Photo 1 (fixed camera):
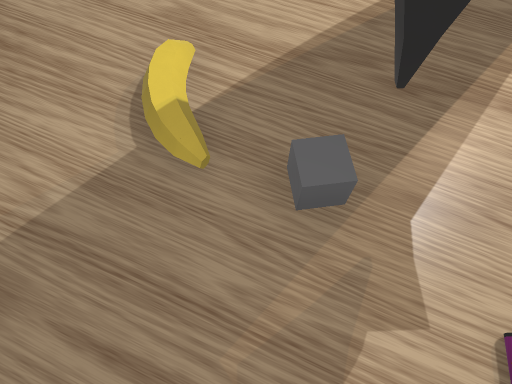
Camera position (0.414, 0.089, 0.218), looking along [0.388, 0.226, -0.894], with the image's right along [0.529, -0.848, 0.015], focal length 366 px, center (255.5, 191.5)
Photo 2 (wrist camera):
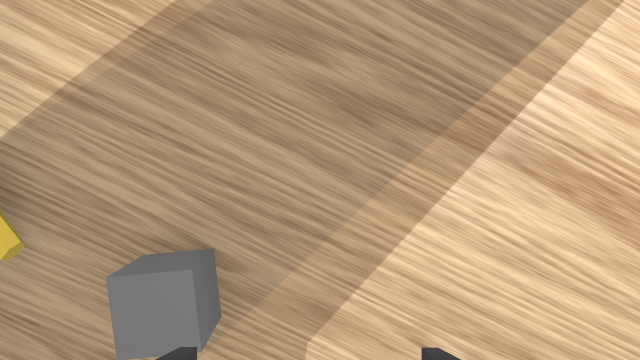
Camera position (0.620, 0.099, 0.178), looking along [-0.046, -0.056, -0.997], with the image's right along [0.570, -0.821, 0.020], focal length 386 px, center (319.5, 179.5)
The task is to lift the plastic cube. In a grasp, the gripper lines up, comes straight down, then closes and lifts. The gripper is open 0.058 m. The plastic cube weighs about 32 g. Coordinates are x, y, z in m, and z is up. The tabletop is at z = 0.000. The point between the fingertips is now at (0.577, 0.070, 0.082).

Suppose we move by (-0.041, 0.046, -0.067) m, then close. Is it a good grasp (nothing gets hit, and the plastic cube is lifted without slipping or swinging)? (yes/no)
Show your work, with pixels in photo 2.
Open fingertips: (100, 290) and (235, 291)
Their height above the table: 0.015 m
Way in: clear.
The fingers overlap it by 0.018 m from their tips.
Width at the pads: 0.033 m
Once gripped, the pads press on it about 5° from head-on.
Weight: about 32 g
Center of mass: (169, 299), 0.003 m horizontally from the middle of where it's gripped
The pads can hold that.
Answer: yes
